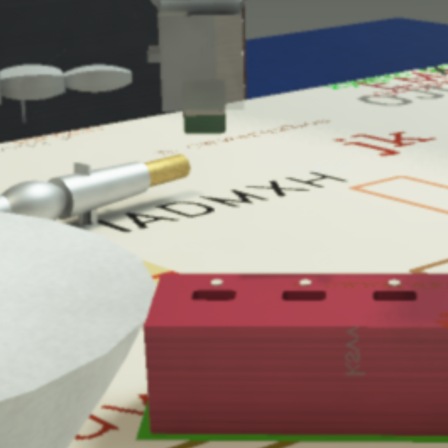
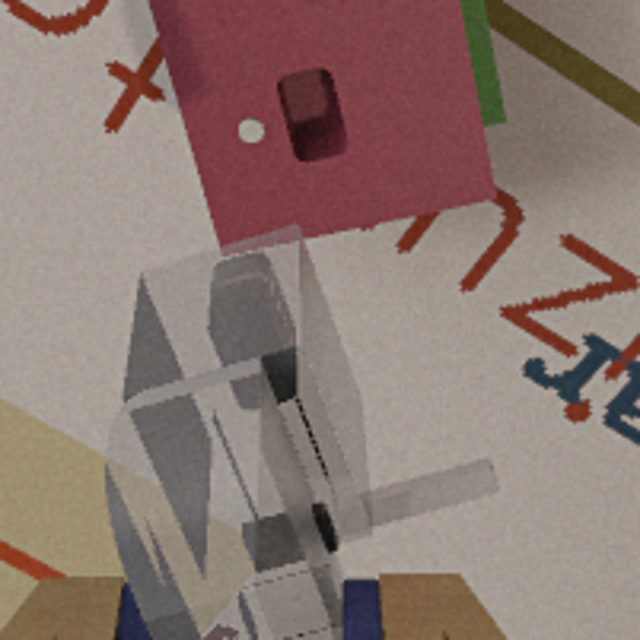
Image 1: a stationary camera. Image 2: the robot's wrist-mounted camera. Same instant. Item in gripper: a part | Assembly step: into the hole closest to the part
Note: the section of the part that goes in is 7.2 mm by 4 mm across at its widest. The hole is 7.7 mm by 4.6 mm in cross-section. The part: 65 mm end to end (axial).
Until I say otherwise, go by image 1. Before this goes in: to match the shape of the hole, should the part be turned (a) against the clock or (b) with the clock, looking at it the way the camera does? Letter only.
b

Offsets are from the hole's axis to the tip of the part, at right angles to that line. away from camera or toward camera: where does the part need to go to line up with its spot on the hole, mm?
toward camera, 4 mm
